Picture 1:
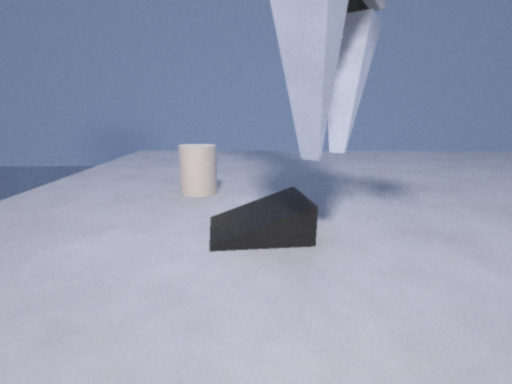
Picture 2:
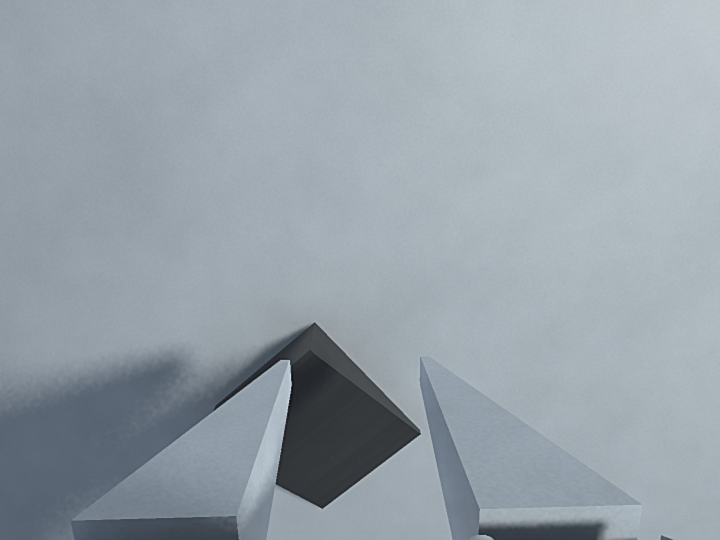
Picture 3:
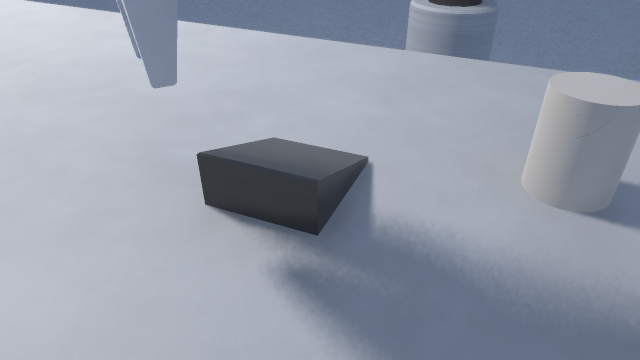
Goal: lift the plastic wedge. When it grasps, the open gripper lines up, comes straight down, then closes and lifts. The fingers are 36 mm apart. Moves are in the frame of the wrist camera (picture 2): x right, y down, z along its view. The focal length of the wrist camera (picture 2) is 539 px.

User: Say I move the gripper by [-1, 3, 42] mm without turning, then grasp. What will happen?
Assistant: A finger hits the plastic wedge on the way in.

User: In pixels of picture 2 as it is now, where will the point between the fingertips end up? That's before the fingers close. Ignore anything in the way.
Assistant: [352, 356]

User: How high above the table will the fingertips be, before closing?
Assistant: 17 mm
